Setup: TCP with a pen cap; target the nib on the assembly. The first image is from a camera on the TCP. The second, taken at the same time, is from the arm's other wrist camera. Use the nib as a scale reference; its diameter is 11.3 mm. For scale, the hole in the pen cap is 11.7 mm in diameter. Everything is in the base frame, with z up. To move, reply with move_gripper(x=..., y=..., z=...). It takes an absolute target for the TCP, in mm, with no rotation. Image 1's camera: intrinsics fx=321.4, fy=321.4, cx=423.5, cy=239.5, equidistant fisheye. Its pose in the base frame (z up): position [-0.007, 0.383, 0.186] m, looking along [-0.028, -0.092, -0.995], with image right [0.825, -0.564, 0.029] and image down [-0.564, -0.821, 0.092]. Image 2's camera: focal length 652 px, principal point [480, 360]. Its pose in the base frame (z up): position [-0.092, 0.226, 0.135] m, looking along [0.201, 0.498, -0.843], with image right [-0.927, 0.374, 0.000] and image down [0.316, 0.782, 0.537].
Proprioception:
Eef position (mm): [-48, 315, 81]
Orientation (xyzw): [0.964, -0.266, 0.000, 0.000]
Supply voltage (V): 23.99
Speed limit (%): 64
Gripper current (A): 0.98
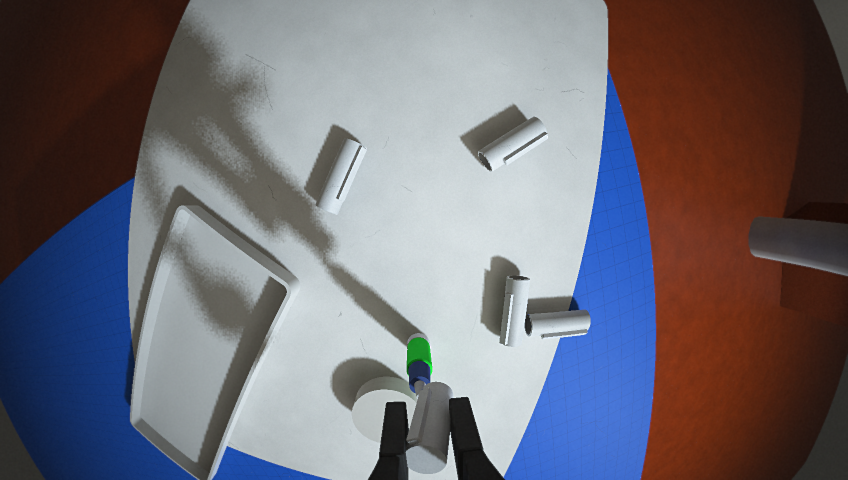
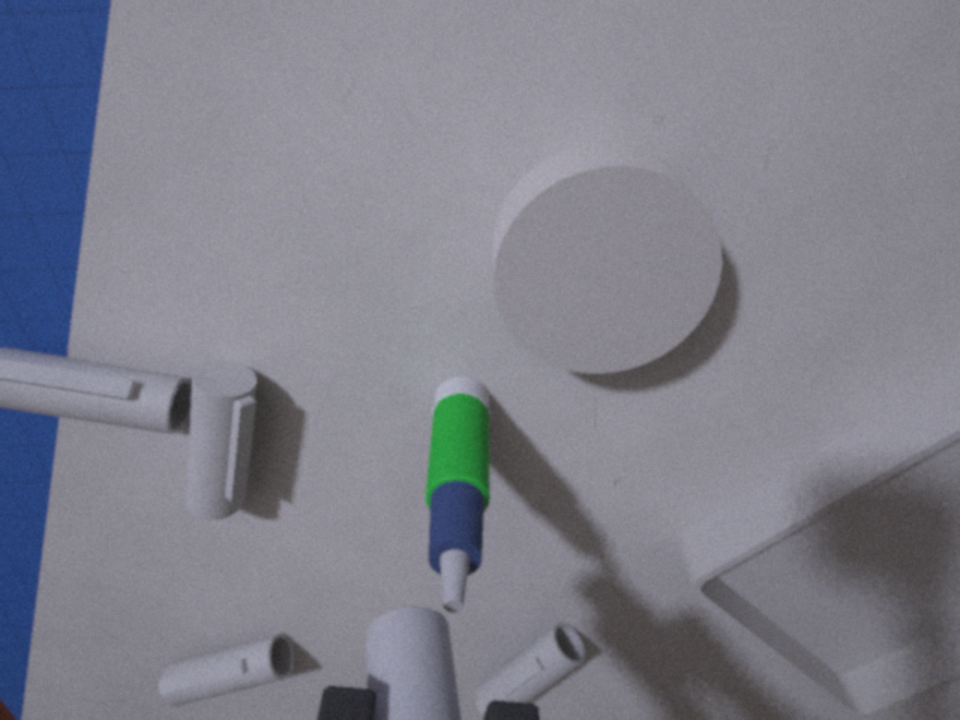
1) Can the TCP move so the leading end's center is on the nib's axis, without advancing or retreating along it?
move_gripper(x=-56, y=316, z=81)

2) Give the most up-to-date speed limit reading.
64%
